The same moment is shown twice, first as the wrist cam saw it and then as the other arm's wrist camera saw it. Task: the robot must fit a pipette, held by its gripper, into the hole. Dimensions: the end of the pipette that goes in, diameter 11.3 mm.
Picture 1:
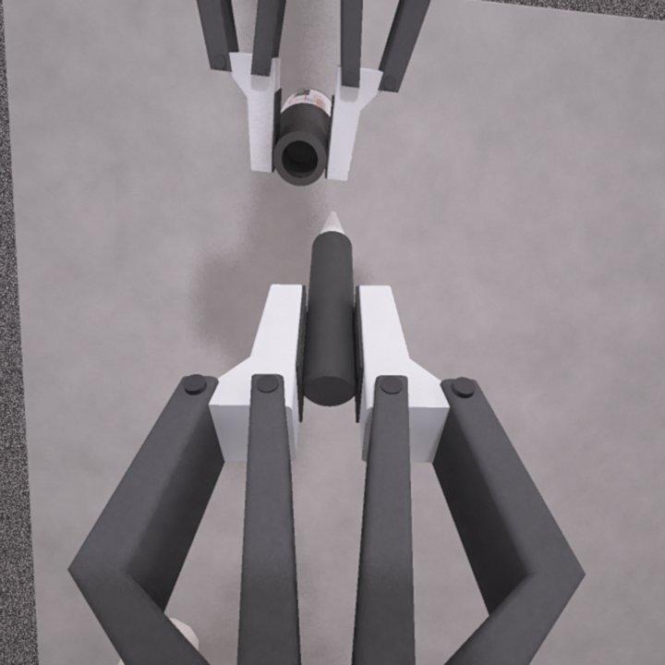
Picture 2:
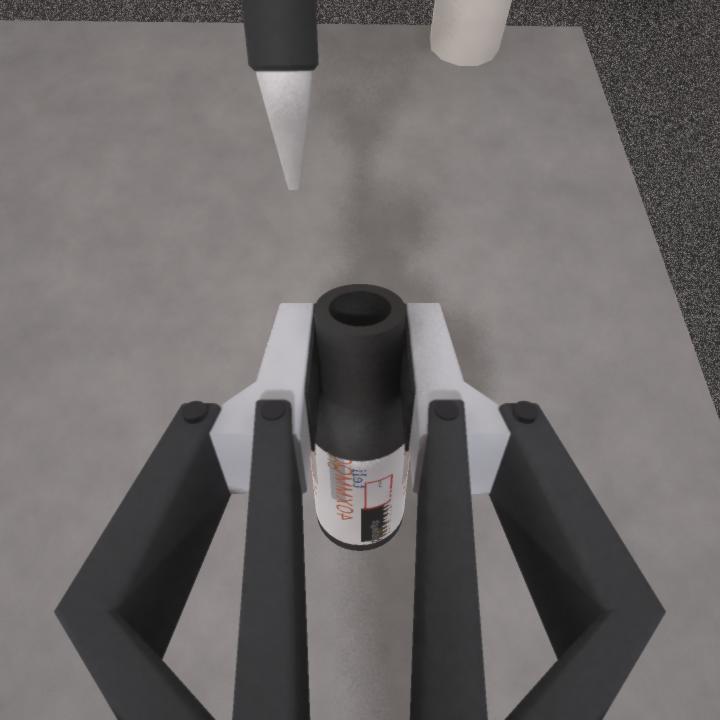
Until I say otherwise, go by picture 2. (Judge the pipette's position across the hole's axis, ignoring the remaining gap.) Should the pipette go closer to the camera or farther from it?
Closer
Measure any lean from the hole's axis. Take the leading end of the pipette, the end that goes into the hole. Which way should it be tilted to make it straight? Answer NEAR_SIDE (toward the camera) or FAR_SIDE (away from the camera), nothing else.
FAR_SIDE
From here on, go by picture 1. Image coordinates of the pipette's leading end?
(332, 213)
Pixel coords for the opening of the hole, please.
(299, 159)
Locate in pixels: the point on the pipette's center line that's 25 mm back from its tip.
(332, 250)
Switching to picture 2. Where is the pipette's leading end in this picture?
(293, 188)
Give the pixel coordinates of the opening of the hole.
(360, 307)
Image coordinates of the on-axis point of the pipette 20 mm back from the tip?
(285, 85)
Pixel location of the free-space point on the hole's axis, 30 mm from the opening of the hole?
(360, 179)
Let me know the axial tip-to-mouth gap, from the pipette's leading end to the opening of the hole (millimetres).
24
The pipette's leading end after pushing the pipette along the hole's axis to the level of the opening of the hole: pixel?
(301, 281)
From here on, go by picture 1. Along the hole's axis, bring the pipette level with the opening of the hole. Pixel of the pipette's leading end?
(332, 192)
